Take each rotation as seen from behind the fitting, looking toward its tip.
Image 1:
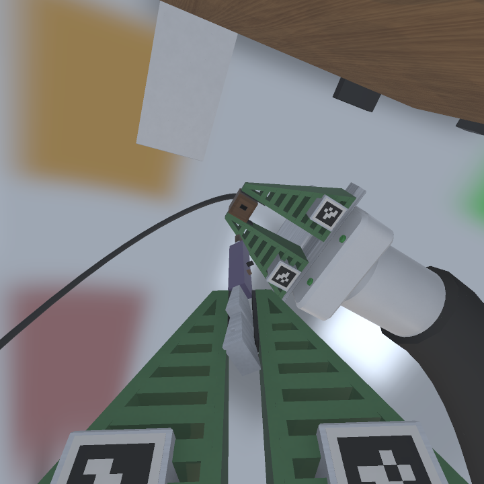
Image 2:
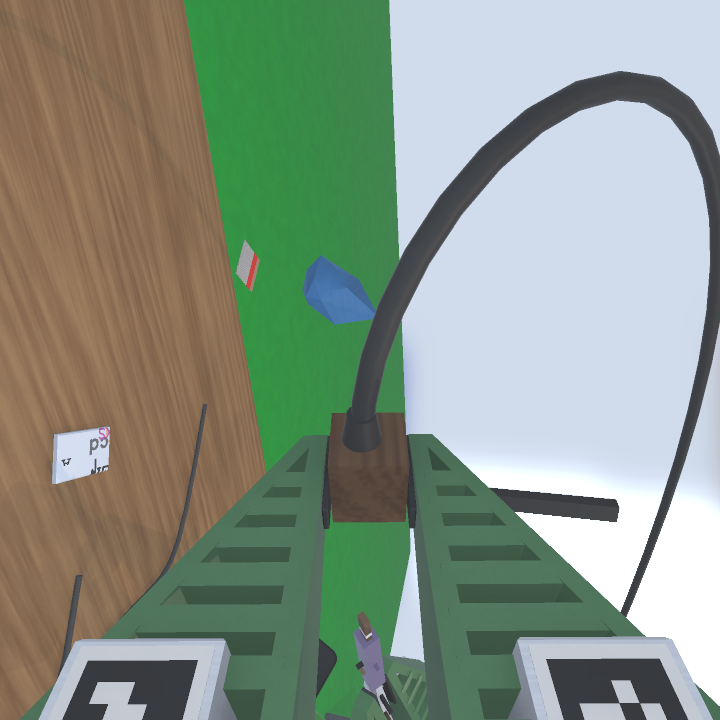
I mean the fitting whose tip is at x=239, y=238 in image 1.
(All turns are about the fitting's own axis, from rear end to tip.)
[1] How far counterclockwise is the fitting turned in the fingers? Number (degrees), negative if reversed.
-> 24.8

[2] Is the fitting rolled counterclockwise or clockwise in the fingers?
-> Counterclockwise
